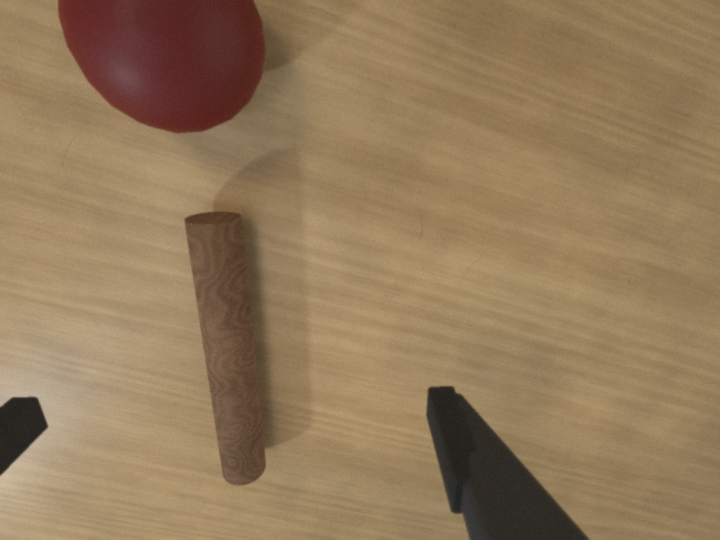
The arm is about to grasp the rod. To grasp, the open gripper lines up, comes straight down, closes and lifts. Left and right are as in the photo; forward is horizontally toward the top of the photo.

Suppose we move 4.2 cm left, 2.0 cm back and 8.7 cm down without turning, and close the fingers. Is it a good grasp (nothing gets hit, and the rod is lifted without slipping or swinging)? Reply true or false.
true

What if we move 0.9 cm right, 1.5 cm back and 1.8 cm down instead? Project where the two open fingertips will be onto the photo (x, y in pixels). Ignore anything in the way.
(128, 410) and (441, 401)

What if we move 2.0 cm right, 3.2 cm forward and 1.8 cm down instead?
(131, 274) and (492, 267)

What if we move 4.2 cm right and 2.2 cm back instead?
(216, 471) and (565, 461)
